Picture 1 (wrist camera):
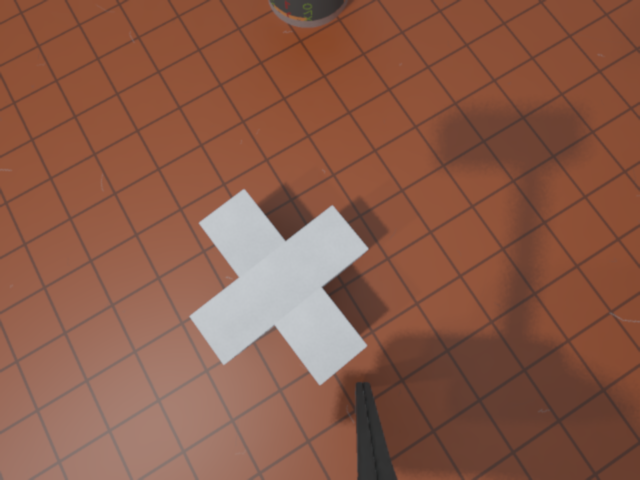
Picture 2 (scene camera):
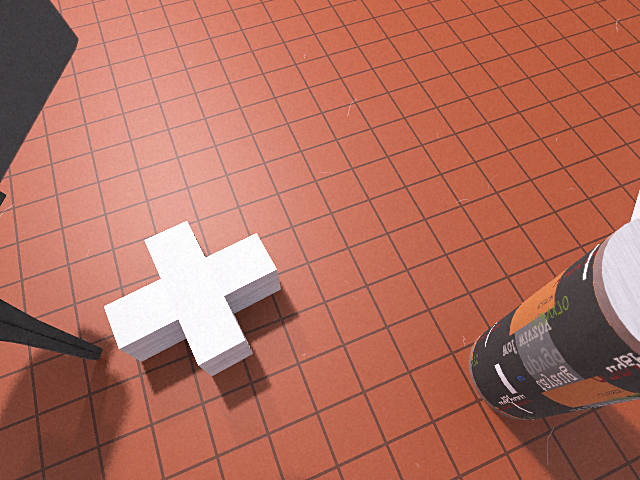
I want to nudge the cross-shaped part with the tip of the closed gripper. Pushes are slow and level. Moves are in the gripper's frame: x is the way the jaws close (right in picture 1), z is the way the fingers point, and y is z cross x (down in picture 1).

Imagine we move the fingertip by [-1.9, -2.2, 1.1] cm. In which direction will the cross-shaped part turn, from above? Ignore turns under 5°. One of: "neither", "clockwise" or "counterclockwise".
neither

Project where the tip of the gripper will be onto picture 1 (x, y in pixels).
[326, 336]

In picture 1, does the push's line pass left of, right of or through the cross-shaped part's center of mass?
Through it

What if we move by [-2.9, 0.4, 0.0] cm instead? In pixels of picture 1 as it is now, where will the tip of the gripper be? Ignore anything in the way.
[306, 391]

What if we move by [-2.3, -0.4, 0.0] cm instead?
[317, 379]

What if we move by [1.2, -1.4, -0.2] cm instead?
[387, 365]
